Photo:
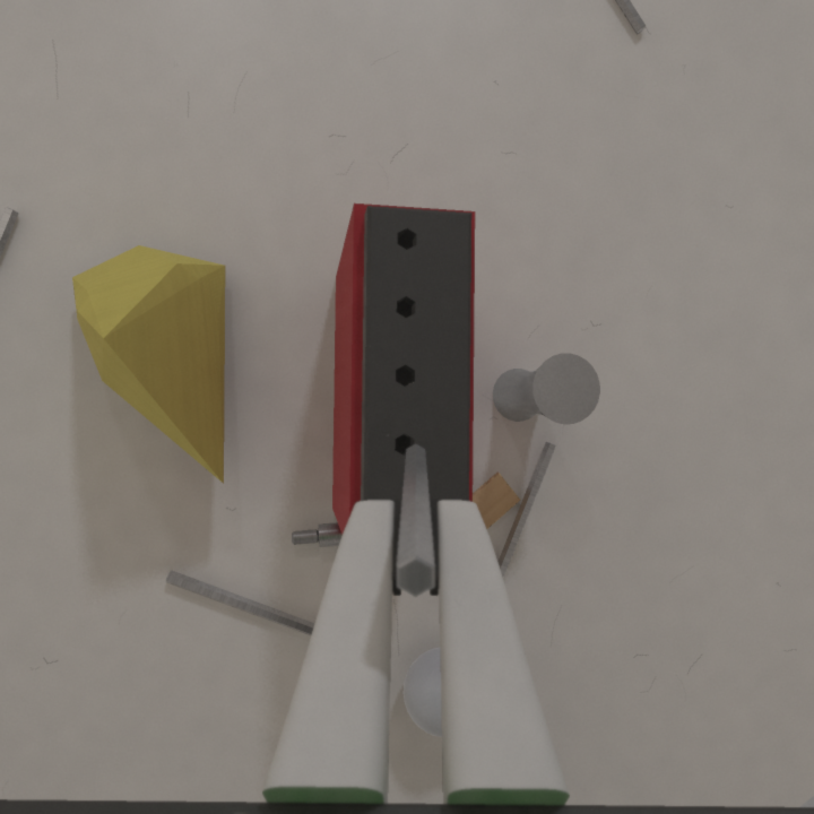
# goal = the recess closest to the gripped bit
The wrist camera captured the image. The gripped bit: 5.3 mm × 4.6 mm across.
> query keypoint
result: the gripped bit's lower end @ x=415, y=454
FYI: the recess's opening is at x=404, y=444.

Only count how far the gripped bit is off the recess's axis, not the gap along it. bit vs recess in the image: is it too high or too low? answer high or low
low

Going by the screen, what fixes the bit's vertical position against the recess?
Bring it higher

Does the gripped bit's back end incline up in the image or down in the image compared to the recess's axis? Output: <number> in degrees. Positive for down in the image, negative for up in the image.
8

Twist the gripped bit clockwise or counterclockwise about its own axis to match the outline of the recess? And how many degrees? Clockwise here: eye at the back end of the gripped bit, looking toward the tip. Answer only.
clockwise, 1°

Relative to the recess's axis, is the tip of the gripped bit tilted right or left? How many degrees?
right, 10°

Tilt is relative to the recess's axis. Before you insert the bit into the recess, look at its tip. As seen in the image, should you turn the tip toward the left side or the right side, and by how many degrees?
The left side, 10 degrees
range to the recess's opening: 17.4 cm
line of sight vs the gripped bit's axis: 11°
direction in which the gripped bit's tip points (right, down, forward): [0.01, -0.11, 0.99]

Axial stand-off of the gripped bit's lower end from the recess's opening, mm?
Hard to tell when looking along the axis: roughly 13 to 31 mm. A side view would help.
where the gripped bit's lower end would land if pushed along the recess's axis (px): x=404, y=451
